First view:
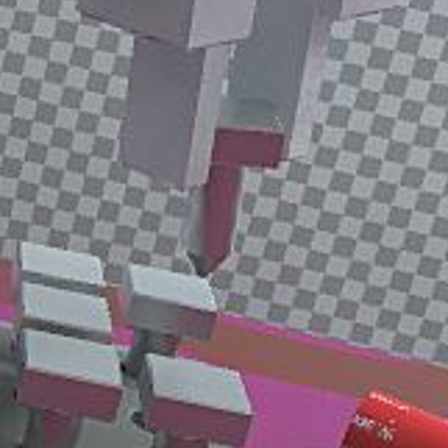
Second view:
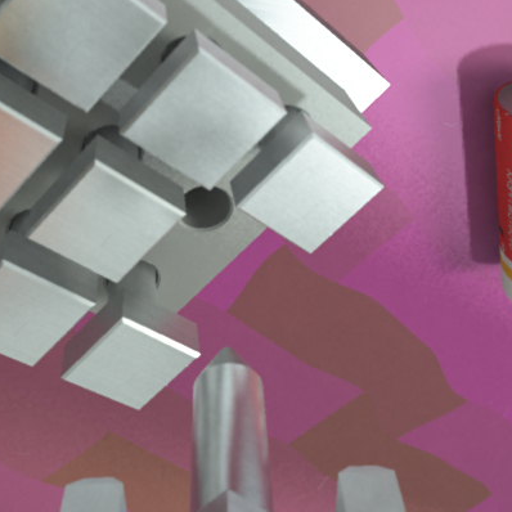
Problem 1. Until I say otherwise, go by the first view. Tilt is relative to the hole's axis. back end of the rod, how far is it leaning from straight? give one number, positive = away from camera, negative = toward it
-4°
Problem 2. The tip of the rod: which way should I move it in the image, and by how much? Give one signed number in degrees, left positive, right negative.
6°
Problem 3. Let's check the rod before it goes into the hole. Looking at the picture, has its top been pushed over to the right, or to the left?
Left
